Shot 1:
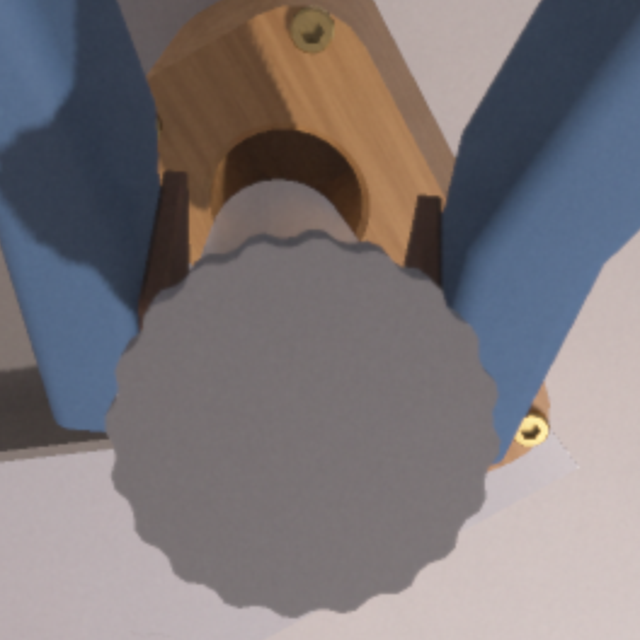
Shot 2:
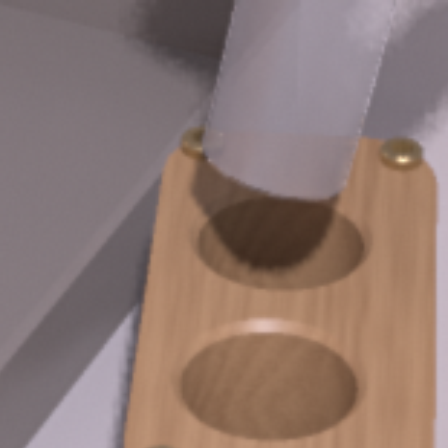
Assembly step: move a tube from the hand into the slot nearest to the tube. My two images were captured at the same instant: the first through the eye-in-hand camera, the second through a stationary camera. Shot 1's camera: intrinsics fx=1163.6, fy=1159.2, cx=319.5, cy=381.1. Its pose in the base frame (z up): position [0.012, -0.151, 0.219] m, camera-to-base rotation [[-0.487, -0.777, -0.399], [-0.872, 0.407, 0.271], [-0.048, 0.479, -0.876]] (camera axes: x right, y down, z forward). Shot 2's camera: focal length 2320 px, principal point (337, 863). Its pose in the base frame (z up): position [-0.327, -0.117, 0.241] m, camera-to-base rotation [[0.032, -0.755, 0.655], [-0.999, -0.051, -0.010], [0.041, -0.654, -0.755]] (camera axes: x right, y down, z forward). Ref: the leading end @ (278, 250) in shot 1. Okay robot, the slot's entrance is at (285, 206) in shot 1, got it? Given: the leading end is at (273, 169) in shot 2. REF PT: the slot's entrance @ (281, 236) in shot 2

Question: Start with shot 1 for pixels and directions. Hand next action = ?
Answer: Tilt the tube's tail end 2° to the left and 16° further from the camera, pivoting on its leading end. Move the tube 2.4 mm nearer to the camera. Then slide it straight in.
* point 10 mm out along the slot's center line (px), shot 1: (280, 229)
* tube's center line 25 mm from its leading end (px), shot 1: (281, 274)
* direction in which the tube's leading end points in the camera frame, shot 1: [-0.05, -0.23, 0.97]
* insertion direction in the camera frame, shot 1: [0.05, -0.48, 0.88]
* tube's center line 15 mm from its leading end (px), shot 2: (299, 67)
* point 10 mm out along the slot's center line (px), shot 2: (282, 176)
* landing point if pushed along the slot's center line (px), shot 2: (271, 244)
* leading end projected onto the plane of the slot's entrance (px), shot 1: (284, 221)
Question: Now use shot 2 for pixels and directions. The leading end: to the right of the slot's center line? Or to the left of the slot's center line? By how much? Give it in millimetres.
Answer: 1.4 mm left
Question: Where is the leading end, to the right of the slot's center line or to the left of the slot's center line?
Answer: left
